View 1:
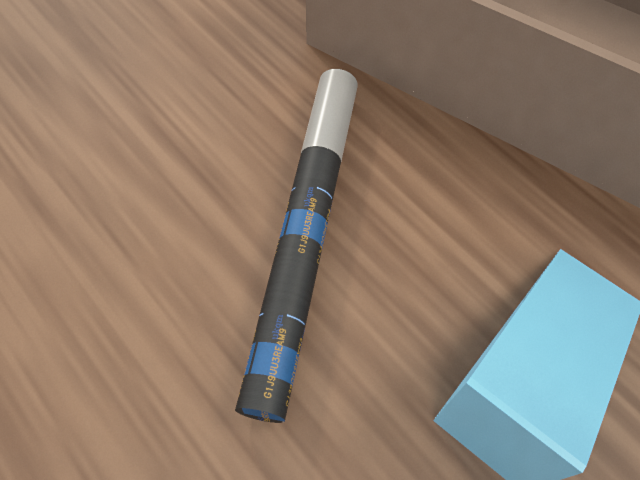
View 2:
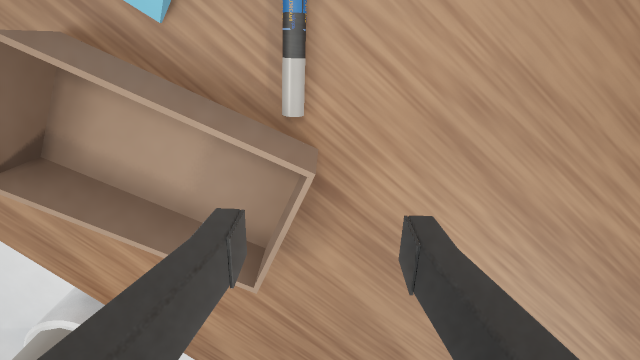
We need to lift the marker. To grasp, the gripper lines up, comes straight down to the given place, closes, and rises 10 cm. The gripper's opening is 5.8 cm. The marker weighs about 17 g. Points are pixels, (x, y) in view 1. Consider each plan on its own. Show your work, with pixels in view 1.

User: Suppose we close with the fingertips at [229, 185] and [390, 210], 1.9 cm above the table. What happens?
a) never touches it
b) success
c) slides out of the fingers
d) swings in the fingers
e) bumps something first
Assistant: Way in: clear.
Between the pads: nothing. They close 0.3 cm short of it.
Answer: a

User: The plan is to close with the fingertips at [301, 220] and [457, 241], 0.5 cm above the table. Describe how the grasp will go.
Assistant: Way in: a finger hits the marker at [296, 228].
Answer: A finger hits the marker on the way in.
